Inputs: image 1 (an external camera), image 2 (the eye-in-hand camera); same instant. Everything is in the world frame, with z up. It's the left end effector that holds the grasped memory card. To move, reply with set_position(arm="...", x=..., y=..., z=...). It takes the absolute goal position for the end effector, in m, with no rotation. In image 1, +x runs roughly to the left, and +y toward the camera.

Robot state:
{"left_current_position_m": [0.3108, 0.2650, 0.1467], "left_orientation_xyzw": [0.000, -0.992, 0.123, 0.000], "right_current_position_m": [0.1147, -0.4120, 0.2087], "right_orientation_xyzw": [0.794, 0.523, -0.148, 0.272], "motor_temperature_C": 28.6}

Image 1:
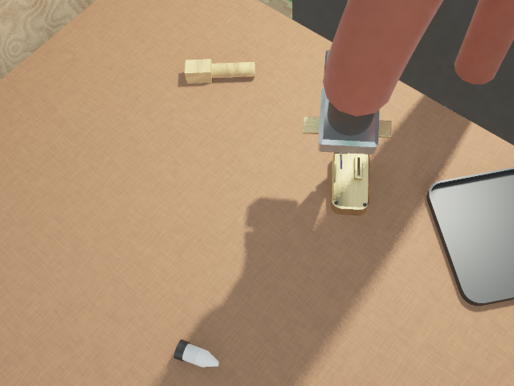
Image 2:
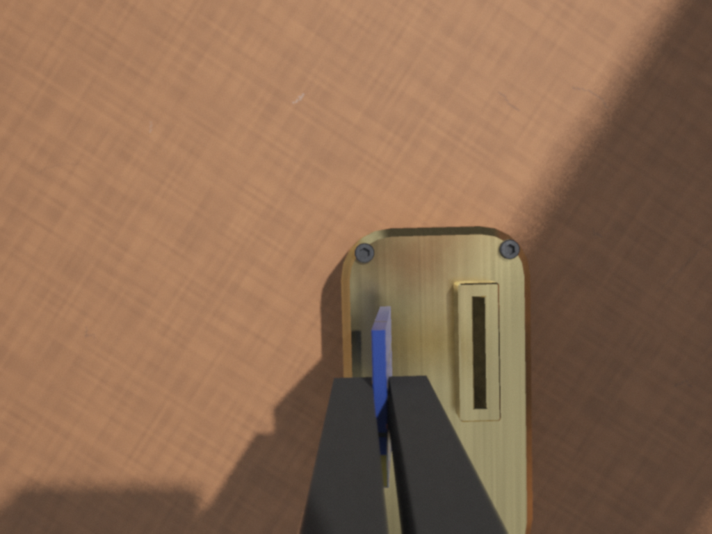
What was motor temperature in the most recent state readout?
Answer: 28.6 C
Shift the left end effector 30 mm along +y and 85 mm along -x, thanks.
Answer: set_position(arm="left", x=0.2258, y=0.2950, z=0.1467)
